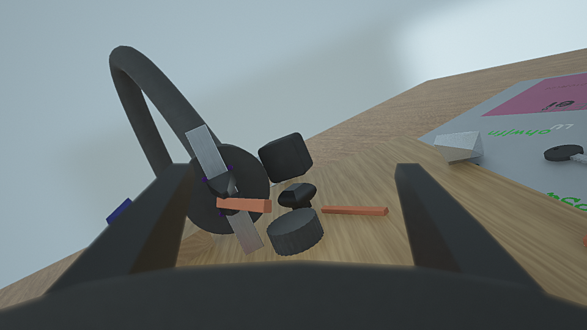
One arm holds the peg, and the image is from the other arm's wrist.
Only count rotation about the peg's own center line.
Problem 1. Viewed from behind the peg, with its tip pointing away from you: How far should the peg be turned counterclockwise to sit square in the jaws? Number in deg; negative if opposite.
-29
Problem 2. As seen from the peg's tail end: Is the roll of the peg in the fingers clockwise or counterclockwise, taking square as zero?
Counterclockwise
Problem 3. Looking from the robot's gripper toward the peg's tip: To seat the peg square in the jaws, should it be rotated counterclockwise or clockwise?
Clockwise
